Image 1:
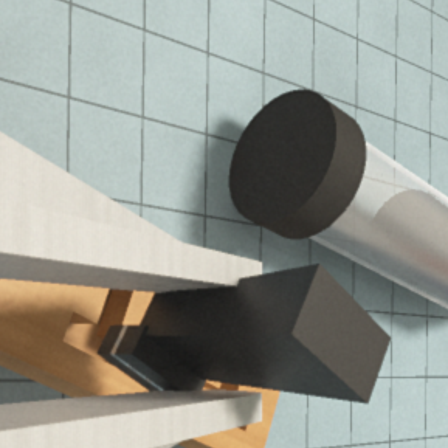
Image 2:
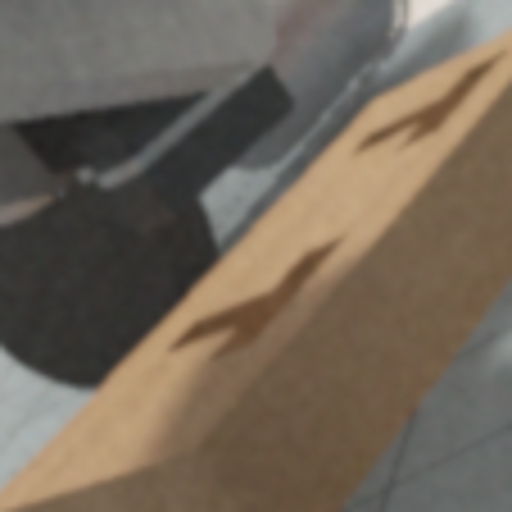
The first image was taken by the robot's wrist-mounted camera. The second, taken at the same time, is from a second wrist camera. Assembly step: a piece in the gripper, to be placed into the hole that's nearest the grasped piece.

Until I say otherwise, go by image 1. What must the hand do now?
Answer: Turn the piece 8.0 degrees anticlockwise, as seen from its rear end. Move the piece 3.5 mm toward the top of the picture and 1.7 mm further from the camera. Then push it straight in.
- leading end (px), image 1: (146, 337)
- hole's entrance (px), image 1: (112, 317)
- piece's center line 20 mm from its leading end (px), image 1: (228, 336)
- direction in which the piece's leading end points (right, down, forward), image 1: [-0.72, -0.01, 0.69]
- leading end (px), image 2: (184, 186)
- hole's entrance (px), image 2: (237, 314)
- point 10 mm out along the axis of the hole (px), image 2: (166, 216)
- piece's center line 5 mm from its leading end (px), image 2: (148, 135)
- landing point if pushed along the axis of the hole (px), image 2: (268, 301)
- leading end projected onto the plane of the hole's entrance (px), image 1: (105, 337)
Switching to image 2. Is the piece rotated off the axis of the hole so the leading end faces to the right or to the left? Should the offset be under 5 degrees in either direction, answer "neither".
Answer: neither
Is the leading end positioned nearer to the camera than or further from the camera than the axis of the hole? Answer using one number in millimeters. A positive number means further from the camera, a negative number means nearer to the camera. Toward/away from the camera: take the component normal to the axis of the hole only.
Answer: -2.9
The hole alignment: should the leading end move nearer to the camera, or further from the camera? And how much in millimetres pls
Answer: further, 2.9 mm
